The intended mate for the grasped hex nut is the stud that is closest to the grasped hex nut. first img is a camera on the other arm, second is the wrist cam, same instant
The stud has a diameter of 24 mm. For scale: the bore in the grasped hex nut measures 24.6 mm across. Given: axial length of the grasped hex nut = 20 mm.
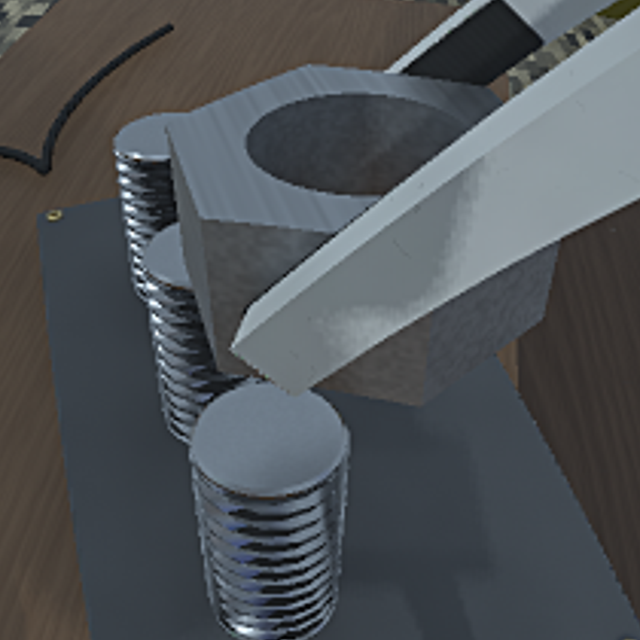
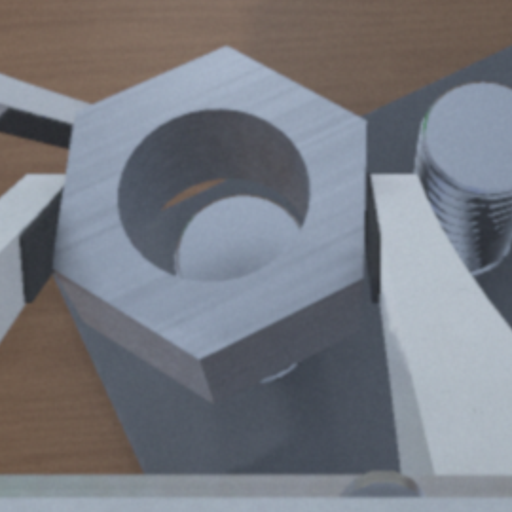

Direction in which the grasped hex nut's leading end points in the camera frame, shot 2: [0.00, 0.43, 0.90]
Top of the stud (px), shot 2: [241, 253]
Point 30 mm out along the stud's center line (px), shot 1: [264, 267]
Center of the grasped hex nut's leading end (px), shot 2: [227, 254]
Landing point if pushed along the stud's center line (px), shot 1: [347, 445]
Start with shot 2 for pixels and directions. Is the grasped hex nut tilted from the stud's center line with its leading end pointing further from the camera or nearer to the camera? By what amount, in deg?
2° nearer
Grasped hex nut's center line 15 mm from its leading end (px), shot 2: [217, 210]
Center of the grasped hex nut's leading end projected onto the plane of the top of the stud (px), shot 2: [240, 317]
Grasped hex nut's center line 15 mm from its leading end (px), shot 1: [361, 181]
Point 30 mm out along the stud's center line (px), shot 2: [227, 179]
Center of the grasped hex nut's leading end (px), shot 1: [358, 286]
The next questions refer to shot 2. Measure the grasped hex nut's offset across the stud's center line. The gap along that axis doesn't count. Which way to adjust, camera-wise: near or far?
Far.
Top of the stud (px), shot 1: [268, 433]
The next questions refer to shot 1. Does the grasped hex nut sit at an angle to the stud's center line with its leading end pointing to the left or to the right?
Right
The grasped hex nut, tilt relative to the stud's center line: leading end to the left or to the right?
Right
